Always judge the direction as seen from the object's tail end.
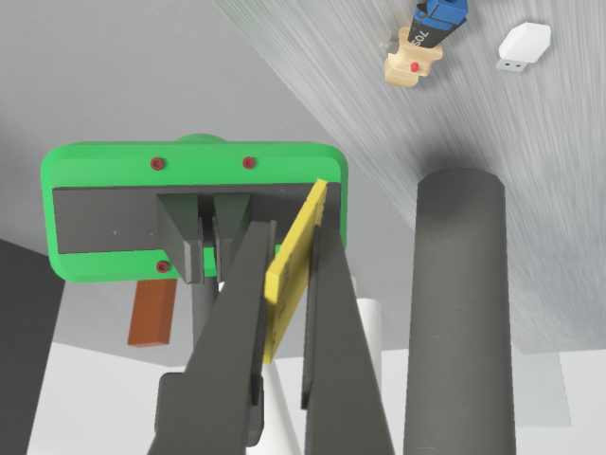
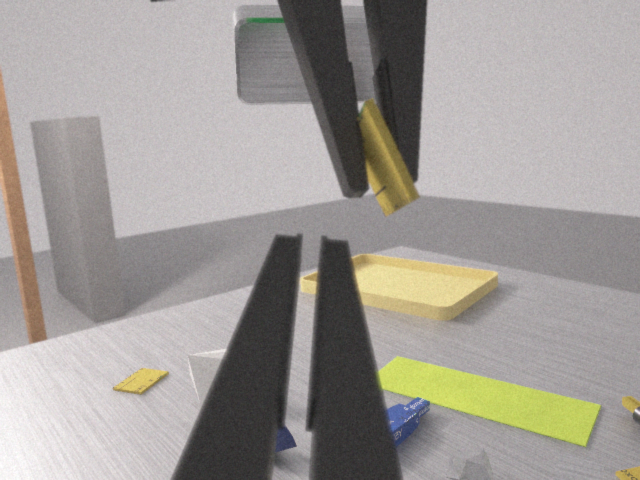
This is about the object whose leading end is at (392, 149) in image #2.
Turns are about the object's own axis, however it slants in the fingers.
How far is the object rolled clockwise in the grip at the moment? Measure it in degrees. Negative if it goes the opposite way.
18

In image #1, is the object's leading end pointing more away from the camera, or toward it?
away

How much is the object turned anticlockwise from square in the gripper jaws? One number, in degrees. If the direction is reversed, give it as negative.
-18

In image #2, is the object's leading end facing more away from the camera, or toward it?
toward
